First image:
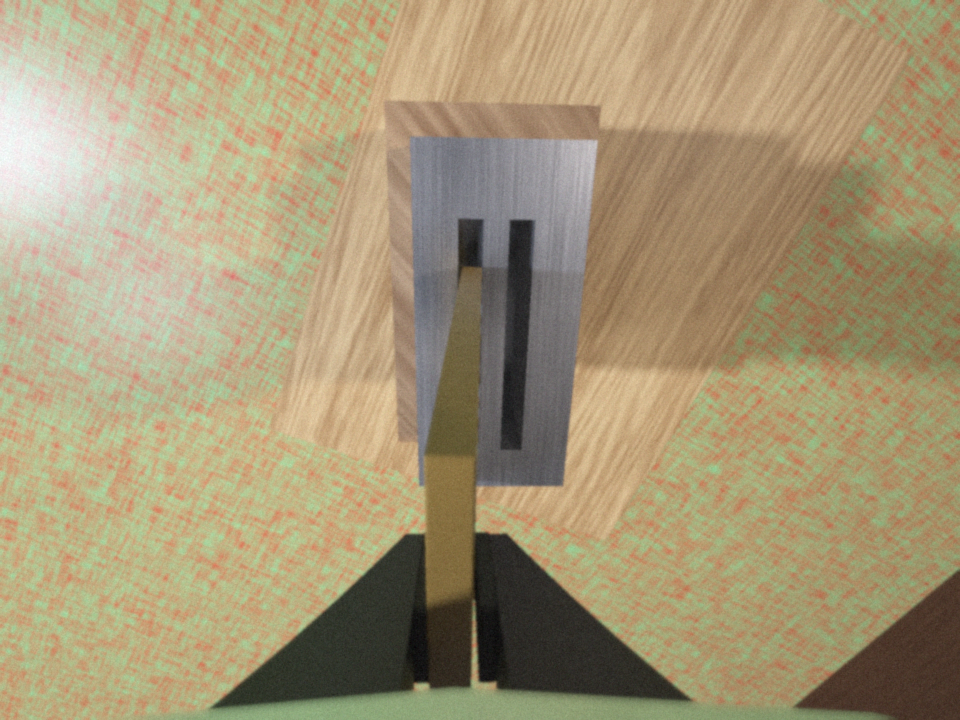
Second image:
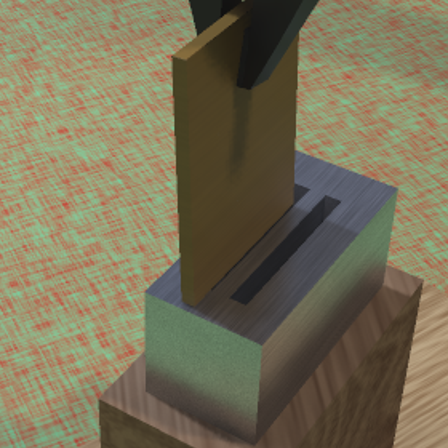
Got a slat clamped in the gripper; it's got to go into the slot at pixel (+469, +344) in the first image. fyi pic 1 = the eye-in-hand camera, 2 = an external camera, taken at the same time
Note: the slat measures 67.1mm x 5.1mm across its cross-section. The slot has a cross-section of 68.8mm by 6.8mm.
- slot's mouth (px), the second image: (255, 233)
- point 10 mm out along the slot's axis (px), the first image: (469, 357)
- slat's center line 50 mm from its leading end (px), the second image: (240, 130)
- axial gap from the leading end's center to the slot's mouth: 0.0004 m
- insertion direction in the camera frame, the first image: [-0.03, -0.37, 0.93]
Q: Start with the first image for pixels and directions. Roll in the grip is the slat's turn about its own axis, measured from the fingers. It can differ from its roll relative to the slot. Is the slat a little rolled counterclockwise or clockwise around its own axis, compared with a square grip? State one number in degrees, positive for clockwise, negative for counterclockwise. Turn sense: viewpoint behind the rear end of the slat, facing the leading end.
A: 0
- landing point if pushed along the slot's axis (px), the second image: (240, 251)
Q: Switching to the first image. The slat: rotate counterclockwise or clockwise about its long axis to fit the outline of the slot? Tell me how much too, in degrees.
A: 0°
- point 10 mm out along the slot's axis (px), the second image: (257, 211)
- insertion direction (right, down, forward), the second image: [-0.02, 0.78, 0.63]
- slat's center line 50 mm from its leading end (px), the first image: (463, 483)
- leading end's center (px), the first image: (470, 382)
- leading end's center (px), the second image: (240, 250)
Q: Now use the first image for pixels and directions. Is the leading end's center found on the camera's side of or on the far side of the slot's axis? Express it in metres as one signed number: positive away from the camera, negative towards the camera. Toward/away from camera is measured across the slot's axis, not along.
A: +0.0115
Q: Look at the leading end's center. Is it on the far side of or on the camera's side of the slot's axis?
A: far side
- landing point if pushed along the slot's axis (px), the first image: (470, 381)
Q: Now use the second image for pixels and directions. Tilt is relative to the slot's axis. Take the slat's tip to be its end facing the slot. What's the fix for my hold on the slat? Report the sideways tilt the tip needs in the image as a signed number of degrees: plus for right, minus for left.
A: -2°
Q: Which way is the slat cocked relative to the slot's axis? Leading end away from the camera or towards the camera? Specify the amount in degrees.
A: towards, 1°
